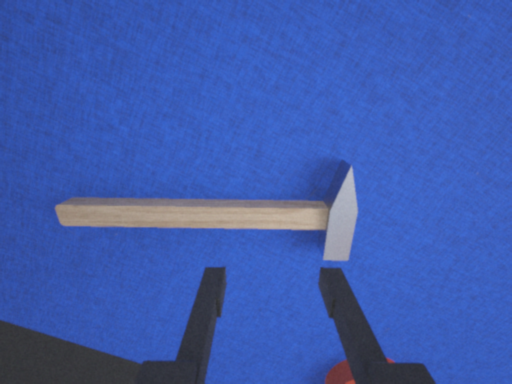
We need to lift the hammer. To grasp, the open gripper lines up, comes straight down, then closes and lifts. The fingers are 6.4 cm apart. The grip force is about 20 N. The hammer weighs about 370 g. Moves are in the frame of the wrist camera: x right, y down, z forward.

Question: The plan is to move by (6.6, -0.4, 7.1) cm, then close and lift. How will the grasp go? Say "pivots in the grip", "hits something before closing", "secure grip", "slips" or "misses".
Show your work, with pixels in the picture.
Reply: Open fingertips: (301, 245) and (364, 246)
Their height above the table: 0.8 cm
Way in: clear.
The fingers overlap it by 1.5 cm from their tips.
Width at the pads: 2.3 cm
Once gripped, the pads press on it head-on.
Weight: about 370 g
Center of mass: (315, 218), 3.9 cm horizontally from the middle of where it's gripped
The pads can hold that.
Answer: secure grip

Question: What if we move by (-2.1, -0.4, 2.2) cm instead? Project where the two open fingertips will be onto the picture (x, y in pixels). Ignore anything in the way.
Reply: (203, 260) and (284, 260)

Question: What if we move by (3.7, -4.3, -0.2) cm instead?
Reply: (280, 213) and (374, 214)
